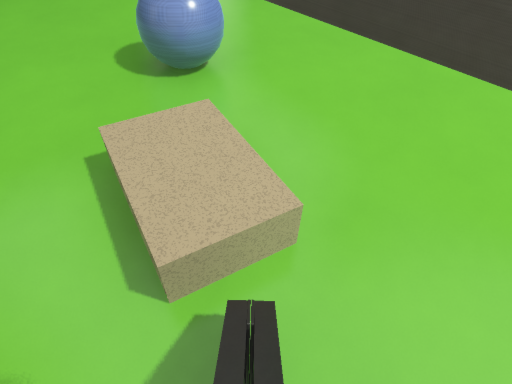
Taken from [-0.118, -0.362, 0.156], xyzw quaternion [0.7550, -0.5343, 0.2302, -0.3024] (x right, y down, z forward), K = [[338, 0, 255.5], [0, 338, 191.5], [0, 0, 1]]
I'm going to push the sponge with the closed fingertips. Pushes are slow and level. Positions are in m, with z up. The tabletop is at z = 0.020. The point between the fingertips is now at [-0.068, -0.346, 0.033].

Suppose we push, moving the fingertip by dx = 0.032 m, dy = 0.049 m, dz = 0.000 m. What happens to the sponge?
It slides, and turns clockwise by about 20° (seen from above).

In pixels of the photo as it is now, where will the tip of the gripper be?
[173, 227]

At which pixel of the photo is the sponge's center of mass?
[192, 182]
